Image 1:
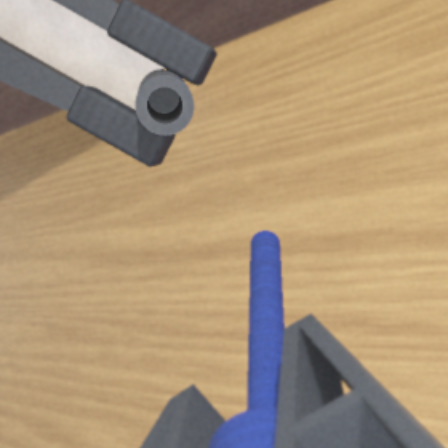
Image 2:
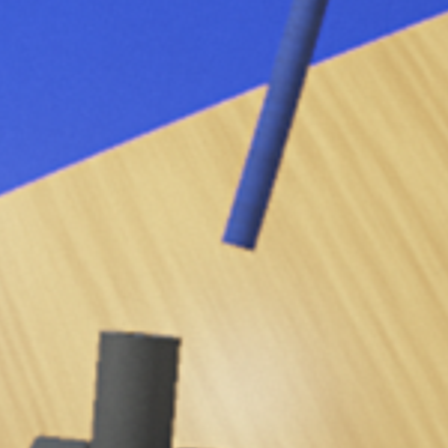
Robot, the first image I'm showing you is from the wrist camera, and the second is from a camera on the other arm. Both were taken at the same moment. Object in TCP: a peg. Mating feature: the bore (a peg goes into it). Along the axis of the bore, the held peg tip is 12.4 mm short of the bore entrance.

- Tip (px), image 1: (265,244)
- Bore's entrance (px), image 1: (164,105)
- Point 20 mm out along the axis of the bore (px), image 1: (166,115)
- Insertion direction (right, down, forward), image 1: [-0.11, -0.32, 0.94]
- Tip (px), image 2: (237,247)
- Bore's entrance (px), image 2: (140,333)
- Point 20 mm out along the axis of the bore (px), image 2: (153,172)
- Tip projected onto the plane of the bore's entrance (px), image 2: (230,332)
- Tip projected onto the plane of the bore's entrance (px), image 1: (257,229)

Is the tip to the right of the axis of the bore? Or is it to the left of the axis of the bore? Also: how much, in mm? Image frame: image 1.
Right, 16.4 mm

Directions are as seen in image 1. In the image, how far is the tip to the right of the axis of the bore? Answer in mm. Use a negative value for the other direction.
+16.4

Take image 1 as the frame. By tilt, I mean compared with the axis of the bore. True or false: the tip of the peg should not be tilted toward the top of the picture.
True

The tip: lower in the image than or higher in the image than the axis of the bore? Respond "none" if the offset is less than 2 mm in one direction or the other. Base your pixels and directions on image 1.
Lower

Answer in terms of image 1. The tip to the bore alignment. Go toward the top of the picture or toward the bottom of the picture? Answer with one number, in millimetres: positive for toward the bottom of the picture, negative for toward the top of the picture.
-22.5

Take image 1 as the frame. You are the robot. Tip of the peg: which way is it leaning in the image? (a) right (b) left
a

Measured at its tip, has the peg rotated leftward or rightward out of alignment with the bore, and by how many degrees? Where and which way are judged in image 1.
Rightward, 6°
